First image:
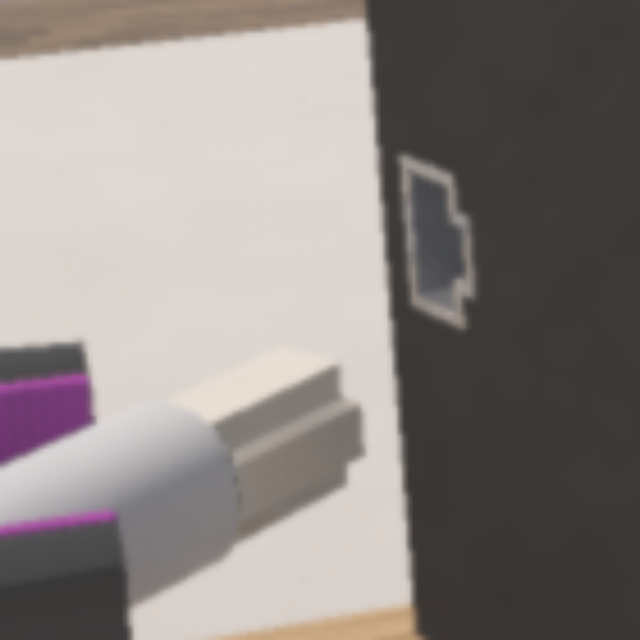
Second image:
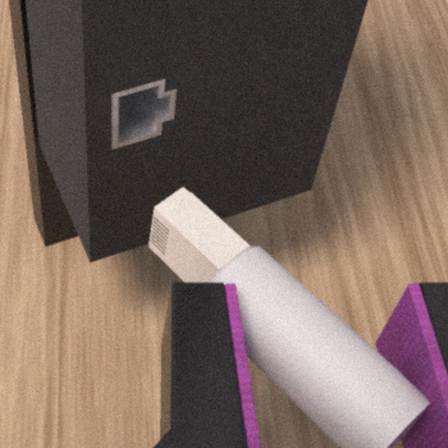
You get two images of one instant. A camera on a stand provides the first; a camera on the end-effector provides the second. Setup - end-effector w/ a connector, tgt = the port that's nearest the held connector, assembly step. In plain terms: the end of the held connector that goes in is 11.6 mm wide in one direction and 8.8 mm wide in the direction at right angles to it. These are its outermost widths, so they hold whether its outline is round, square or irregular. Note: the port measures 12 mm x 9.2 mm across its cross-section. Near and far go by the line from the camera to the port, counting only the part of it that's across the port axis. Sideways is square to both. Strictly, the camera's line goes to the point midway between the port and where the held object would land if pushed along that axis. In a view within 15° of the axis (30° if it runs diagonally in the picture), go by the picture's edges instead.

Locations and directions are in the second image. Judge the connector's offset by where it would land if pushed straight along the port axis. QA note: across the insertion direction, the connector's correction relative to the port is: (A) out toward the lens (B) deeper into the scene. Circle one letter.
A

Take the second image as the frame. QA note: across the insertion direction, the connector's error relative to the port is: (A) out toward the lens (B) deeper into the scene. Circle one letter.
B

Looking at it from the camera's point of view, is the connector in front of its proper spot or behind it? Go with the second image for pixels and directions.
behind

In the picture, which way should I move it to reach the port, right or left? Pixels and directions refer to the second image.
right

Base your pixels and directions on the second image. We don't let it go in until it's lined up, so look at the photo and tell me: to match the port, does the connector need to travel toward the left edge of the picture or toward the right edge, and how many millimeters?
Toward the right edge, 4.0 mm

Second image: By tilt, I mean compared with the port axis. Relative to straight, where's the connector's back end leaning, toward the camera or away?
It's leaning away from the camera.

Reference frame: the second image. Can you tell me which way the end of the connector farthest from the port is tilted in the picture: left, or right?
Right
